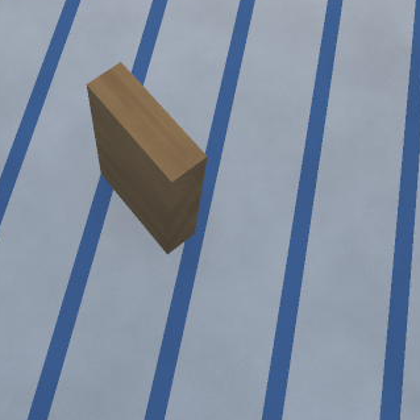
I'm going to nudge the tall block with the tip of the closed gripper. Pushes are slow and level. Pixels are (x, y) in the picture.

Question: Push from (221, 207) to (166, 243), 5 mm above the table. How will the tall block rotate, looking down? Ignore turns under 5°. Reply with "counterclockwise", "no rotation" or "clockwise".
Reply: clockwise
